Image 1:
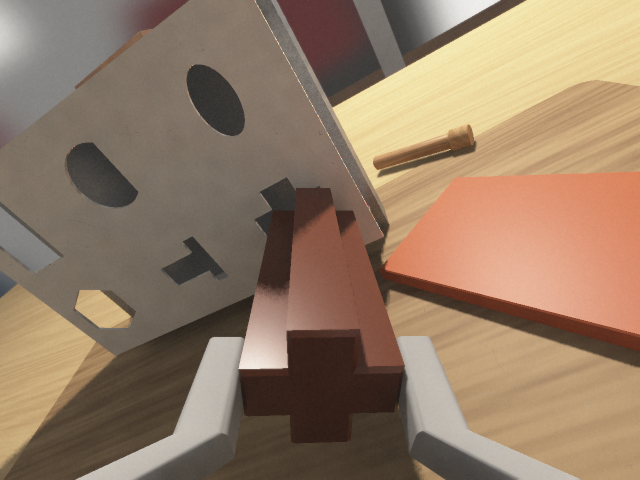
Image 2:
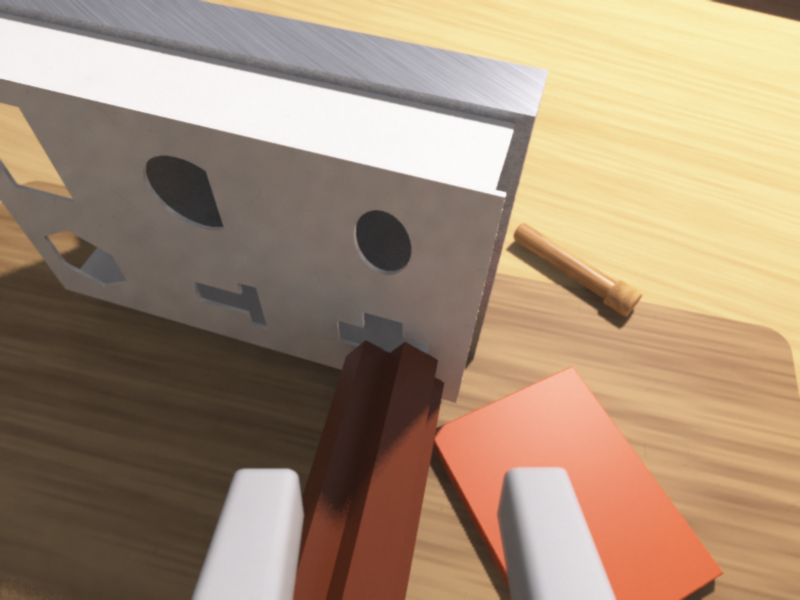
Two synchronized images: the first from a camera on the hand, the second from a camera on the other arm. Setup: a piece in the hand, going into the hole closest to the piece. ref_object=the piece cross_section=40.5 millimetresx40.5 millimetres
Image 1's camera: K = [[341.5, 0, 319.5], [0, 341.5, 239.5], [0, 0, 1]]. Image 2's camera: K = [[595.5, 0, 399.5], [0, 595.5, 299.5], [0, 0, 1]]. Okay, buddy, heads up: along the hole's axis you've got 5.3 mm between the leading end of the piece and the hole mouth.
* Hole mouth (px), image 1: (293, 215)
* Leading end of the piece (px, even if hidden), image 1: (313, 224)
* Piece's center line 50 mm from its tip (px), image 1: (315, 277)
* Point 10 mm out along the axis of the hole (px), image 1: (292, 225)
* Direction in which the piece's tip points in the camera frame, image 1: [-0.04, -0.45, 0.89]
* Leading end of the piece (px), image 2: (395, 367)
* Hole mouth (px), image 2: (382, 343)
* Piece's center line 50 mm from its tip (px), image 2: (369, 476)
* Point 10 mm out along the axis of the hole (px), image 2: (374, 363)
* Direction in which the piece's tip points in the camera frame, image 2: [0.20, -0.76, 0.62]
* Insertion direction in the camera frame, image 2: [0.30, -0.78, 0.55]
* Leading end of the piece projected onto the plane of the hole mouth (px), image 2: (399, 356)
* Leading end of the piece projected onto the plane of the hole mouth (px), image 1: (313, 219)
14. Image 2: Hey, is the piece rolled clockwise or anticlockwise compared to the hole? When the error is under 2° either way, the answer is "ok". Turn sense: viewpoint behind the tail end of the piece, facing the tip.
Clockwise
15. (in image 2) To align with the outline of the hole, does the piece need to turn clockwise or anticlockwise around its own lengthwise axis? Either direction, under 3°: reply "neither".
Anticlockwise
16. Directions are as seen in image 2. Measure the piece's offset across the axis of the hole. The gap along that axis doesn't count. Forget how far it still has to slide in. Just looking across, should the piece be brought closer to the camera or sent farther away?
closer
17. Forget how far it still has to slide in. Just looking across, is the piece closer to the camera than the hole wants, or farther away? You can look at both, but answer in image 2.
farther away
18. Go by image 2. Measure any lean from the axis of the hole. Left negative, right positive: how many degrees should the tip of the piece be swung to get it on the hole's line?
5°
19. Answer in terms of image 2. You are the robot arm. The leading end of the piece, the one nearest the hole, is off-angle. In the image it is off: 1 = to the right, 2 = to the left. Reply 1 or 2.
2
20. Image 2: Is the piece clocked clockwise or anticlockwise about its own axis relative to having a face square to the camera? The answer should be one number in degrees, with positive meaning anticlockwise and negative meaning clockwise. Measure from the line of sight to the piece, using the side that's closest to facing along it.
-25
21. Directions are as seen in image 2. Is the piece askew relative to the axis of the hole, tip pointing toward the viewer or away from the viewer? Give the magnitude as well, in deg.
Away, 5°
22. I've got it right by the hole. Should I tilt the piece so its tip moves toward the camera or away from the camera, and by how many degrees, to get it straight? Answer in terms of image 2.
Tip toward the camera, 5°
